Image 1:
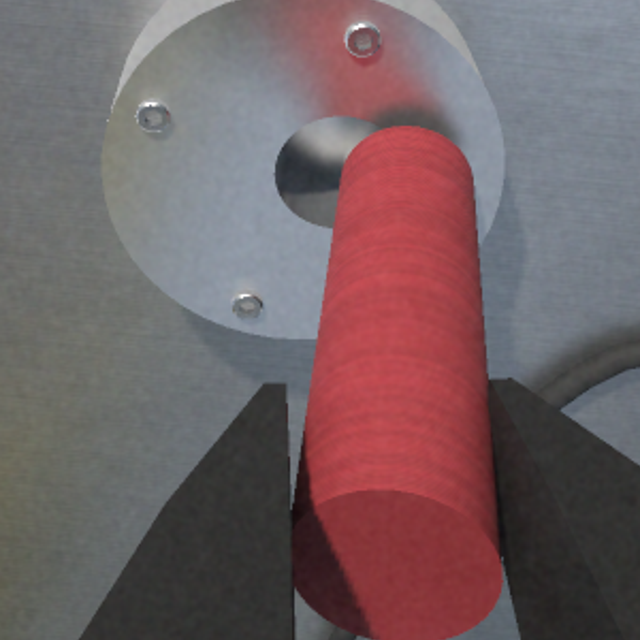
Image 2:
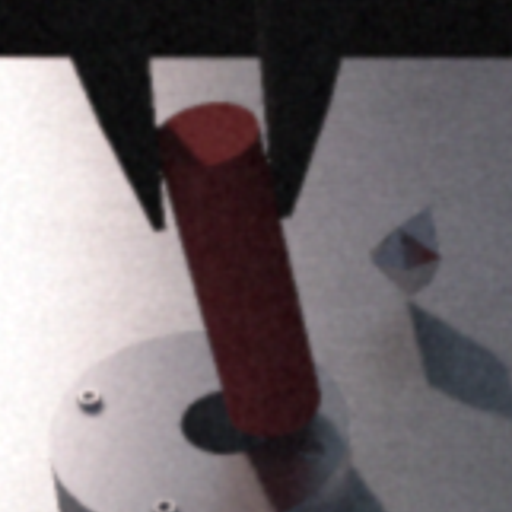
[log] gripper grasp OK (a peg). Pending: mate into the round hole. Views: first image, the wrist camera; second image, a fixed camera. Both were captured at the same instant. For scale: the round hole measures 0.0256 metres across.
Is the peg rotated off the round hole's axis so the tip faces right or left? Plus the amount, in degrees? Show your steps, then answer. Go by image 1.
Tip at (406, 184)
50 mm back along its center line: (400, 351)
If it were straight, that would be at (447, 353)
The difference has a component of 45.9 px left
At about 6.68 px/mm, that's 45.9 / 6.68 = 6.9 mm
Its back end leans asin(6.9 / 50) = 8° that way, so its tip points right
So: Right, 8 degrees
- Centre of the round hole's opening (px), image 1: (339, 173)
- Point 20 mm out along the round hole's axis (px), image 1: (346, 228)
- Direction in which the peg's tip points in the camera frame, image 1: [0.18, -0.42, 0.89]
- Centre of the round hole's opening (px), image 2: (228, 421)
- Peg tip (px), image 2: (274, 403)
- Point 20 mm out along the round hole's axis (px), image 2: (224, 366)
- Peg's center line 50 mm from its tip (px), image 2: (238, 261)
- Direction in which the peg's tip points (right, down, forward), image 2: [0.09, 0.72, 0.69]
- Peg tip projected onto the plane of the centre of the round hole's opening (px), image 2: (275, 416)
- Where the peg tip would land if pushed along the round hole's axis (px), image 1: (403, 172)
